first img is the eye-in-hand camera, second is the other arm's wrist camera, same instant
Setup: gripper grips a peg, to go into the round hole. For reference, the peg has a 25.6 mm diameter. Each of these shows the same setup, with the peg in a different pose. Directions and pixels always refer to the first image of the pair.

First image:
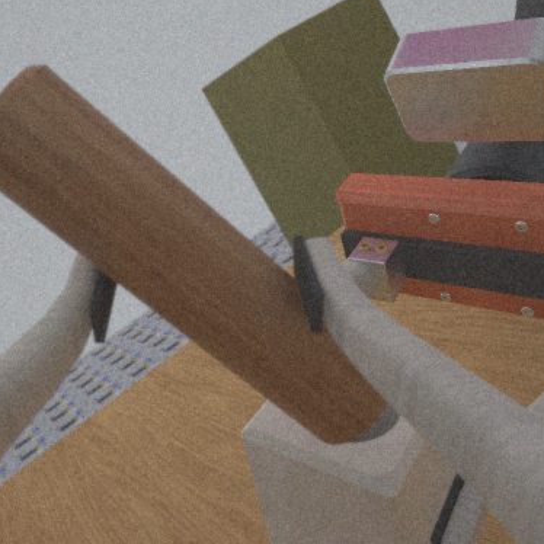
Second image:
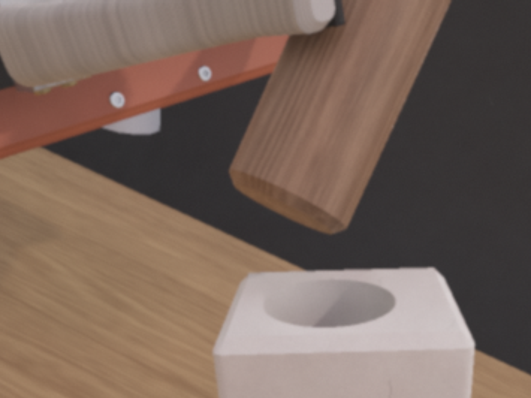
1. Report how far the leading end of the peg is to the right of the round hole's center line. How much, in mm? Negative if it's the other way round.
0.9
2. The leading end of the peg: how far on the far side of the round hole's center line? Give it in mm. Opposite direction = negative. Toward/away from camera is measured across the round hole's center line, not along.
-14.4
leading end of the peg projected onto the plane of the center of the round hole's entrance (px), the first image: (363, 446)

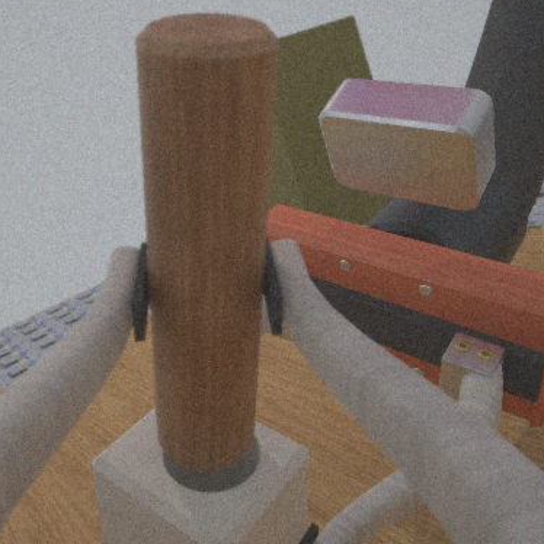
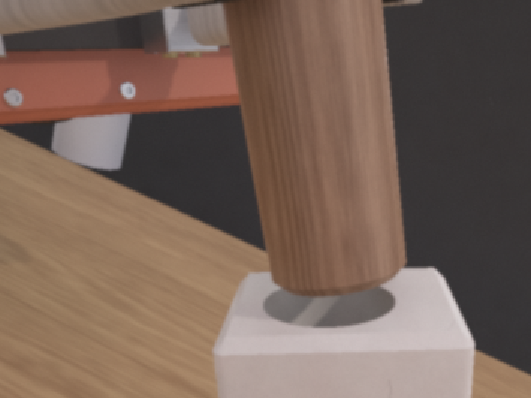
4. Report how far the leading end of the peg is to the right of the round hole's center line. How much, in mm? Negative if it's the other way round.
-1.3
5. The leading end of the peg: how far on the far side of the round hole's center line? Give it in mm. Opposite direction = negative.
1.8
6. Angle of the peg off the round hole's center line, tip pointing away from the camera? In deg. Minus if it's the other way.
7
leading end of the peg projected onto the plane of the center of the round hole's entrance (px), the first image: (206, 446)

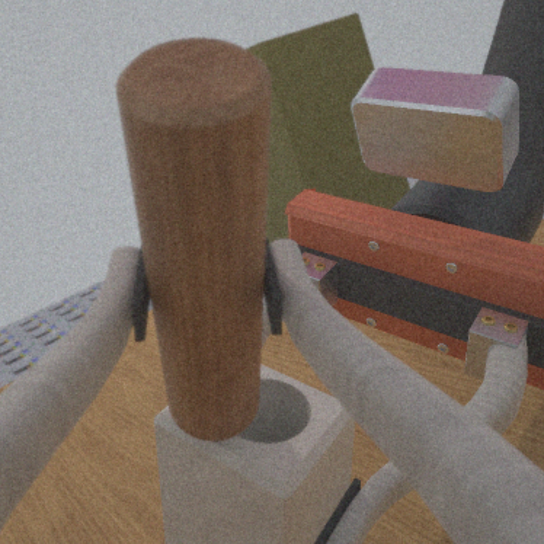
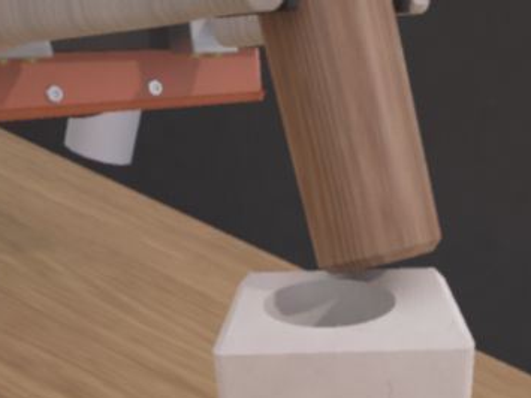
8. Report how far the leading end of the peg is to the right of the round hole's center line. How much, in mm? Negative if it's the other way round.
-14.6
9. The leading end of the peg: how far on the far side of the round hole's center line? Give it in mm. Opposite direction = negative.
-1.5
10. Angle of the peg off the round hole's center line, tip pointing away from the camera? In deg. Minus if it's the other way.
20
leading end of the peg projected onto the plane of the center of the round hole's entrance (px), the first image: (214, 412)

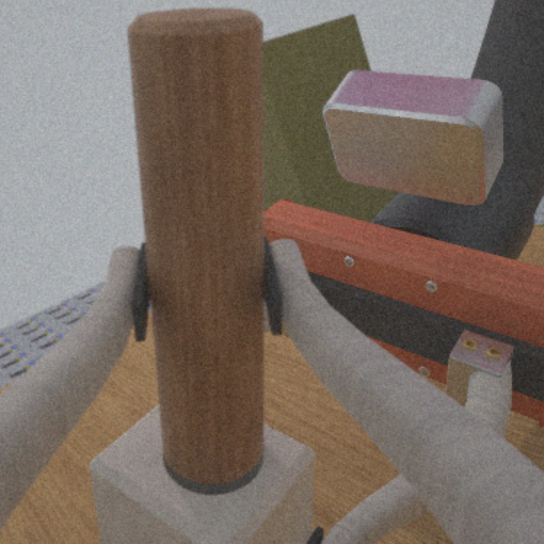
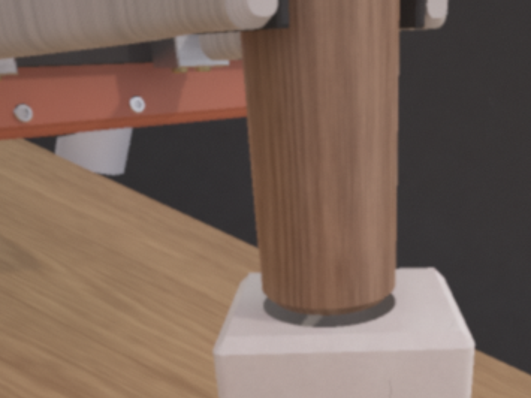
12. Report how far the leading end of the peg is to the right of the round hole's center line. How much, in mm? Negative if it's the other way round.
0.0
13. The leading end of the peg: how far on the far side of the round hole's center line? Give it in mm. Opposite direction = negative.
0.0
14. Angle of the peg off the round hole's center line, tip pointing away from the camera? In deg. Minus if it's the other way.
0
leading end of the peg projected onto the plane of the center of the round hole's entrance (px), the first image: (213, 452)

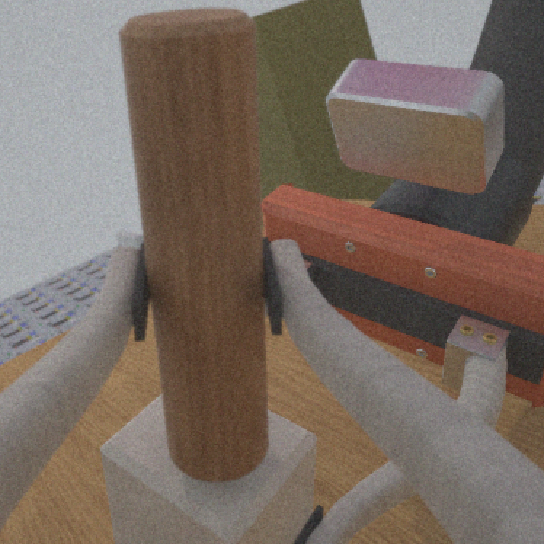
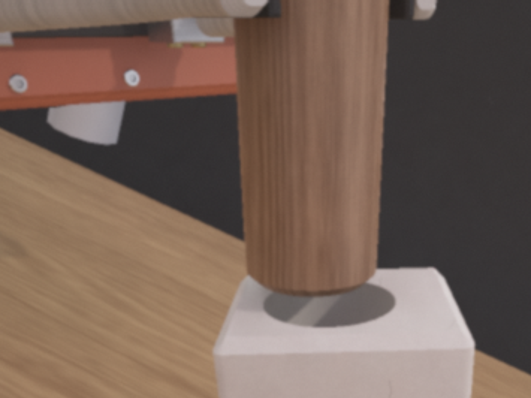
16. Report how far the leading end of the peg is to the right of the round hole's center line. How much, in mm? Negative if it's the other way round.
-0.3
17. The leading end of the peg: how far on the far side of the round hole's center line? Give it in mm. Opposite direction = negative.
-5.9
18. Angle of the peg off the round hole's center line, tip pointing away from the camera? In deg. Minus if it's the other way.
-2
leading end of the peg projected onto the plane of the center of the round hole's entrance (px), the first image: (219, 456)

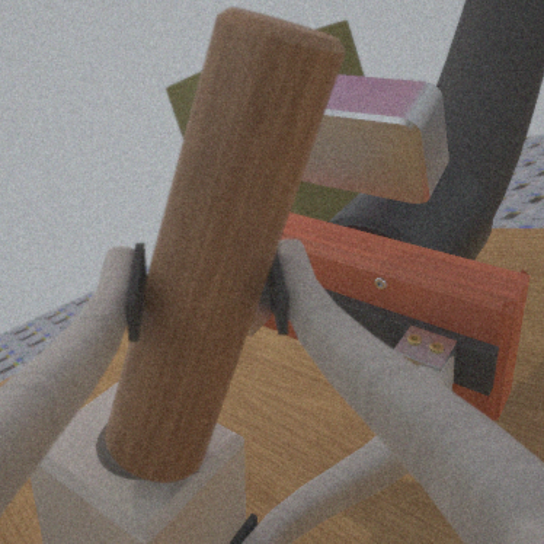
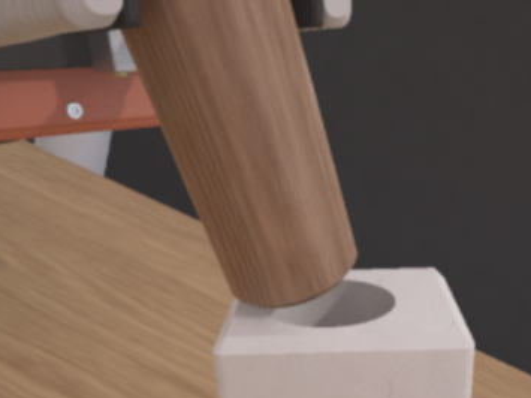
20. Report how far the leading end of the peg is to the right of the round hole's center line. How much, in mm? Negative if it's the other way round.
2.0
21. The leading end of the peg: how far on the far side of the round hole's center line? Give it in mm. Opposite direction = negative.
-7.0
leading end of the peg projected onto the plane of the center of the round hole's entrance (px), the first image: (155, 459)
